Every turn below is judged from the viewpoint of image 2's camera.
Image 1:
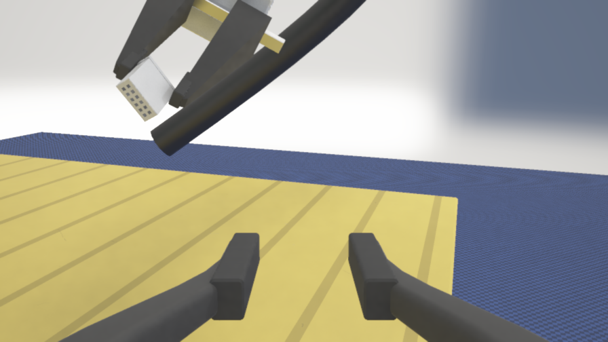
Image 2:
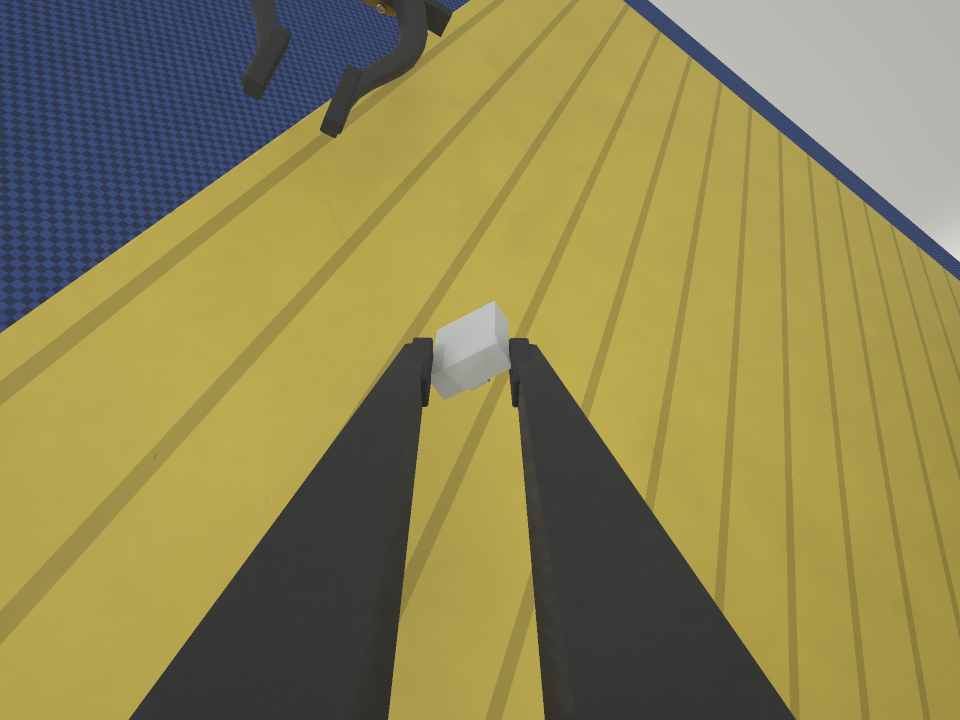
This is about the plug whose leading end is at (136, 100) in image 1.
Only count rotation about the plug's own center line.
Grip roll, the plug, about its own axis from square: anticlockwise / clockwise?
Anticlockwise
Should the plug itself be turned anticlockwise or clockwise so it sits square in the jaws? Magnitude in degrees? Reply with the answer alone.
31° clockwise
